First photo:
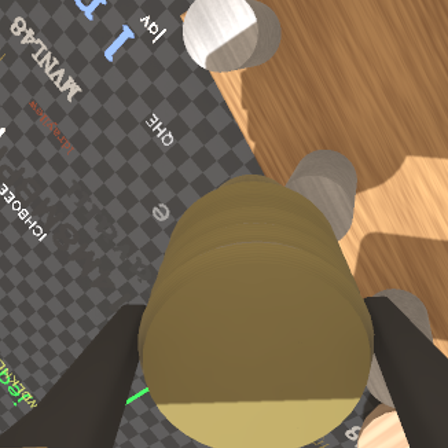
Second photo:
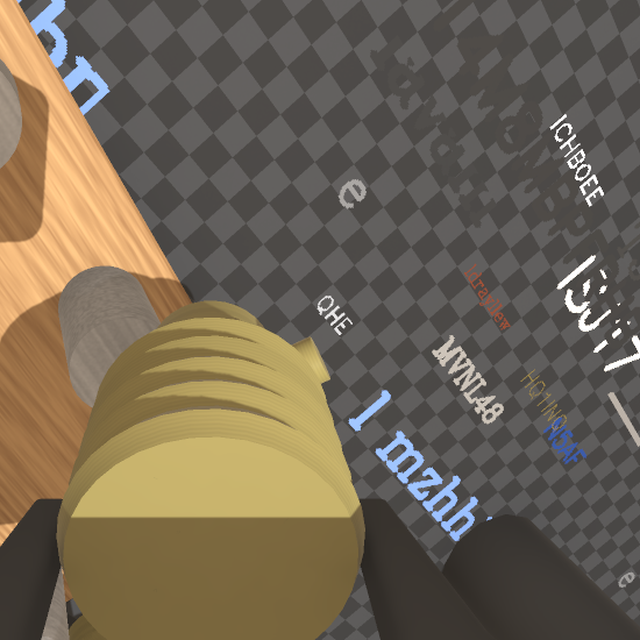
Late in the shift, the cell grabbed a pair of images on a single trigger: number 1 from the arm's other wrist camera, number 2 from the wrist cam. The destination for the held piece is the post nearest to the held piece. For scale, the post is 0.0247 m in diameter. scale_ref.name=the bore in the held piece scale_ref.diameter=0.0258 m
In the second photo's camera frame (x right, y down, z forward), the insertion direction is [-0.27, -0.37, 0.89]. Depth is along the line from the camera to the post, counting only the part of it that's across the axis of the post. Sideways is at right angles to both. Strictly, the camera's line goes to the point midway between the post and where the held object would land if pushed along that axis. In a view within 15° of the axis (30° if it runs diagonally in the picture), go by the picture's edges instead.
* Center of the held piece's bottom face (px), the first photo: [251, 216]
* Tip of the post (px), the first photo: [314, 212]
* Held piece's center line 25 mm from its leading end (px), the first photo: [252, 253]
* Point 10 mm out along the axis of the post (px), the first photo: [309, 223]
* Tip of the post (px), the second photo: [123, 367]
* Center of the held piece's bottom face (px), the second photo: [210, 359]
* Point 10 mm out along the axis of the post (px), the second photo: [130, 388]
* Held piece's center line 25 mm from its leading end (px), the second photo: [210, 413]
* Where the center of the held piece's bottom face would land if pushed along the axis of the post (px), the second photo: [206, 351]
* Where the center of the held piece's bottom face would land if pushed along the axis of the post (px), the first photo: [254, 212]
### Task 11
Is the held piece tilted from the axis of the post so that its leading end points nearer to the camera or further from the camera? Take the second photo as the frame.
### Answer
Further
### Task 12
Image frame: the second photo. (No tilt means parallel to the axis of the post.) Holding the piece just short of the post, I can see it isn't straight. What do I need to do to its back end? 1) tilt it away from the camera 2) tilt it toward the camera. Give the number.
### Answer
1
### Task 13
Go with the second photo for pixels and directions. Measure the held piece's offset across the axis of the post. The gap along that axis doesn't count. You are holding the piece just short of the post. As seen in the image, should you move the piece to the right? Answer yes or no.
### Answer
No
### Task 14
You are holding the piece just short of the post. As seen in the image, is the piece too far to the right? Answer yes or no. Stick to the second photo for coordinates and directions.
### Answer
Yes
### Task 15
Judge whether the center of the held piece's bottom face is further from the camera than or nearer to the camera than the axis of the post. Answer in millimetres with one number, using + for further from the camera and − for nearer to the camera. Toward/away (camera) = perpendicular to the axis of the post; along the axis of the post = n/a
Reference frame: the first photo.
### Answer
+10.1
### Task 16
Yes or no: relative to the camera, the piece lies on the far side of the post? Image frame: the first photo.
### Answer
Yes
